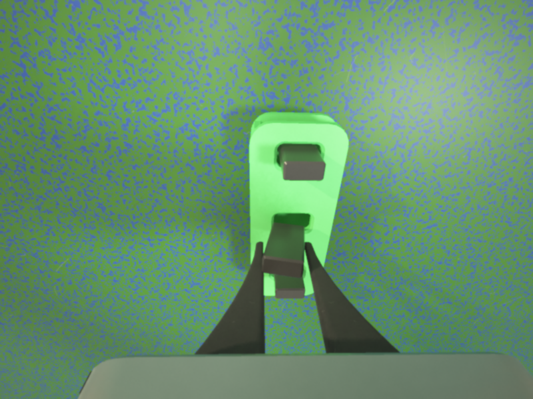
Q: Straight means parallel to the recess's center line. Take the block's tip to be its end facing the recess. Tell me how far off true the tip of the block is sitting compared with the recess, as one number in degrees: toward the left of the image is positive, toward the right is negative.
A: -8°

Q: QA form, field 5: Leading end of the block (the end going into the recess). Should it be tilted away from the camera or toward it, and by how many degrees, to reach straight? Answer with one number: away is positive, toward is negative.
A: -13°

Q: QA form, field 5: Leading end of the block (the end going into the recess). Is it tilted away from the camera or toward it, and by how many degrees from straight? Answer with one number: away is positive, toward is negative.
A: 13°

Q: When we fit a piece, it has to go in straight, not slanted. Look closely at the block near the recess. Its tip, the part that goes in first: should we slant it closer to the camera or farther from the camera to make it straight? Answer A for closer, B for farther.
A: A

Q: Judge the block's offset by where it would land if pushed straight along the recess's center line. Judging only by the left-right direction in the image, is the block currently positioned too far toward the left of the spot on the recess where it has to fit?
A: Yes

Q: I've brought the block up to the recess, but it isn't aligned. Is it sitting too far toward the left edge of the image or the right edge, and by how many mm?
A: The left edge, 3 mm
